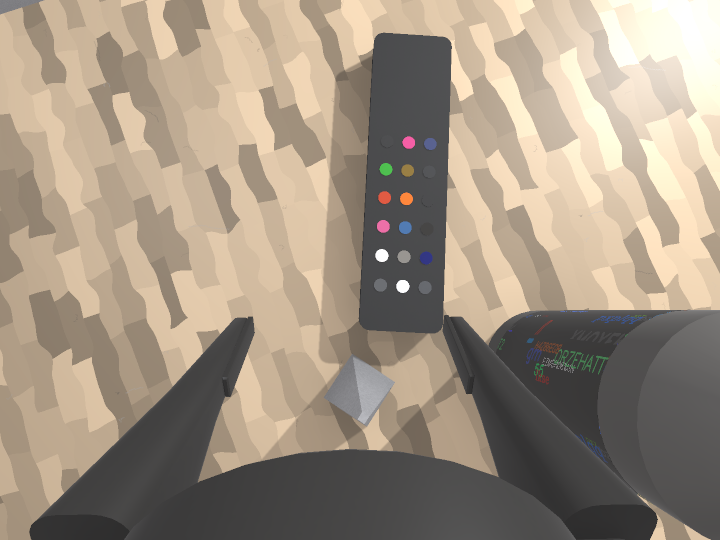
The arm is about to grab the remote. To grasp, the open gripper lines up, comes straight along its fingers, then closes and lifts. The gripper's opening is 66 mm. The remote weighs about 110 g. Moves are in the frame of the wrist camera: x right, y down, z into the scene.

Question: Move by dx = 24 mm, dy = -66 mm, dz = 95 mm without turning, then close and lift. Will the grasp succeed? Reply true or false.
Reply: true

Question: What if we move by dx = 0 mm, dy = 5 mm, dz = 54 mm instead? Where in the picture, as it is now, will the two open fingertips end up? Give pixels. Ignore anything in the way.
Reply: (283, 320) and (420, 319)

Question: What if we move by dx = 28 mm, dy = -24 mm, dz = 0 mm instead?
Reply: (334, 255) and (522, 254)
